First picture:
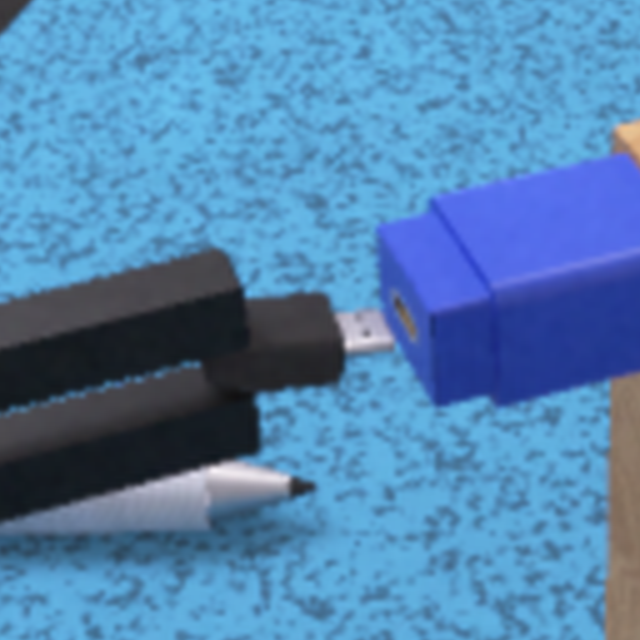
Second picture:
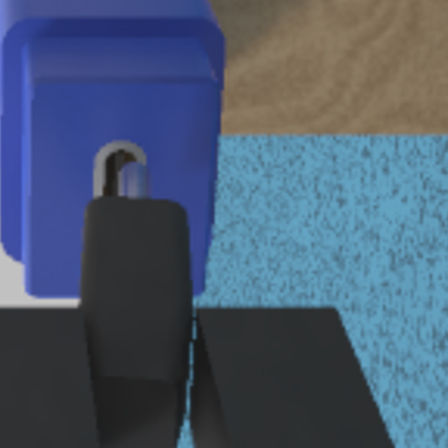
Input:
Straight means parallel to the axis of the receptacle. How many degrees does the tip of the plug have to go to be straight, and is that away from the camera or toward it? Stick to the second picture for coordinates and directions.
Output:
3°, away from the camera

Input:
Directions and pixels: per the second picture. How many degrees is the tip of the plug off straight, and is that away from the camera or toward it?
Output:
3°, toward the camera

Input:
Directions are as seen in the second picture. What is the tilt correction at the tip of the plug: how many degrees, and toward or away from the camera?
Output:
3° away from the camera

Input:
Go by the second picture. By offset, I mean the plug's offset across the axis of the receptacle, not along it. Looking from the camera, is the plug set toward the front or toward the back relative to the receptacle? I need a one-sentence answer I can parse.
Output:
It is set toward the front.

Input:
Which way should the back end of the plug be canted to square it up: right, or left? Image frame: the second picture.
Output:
It should be canted right.

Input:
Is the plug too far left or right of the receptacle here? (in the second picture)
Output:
right
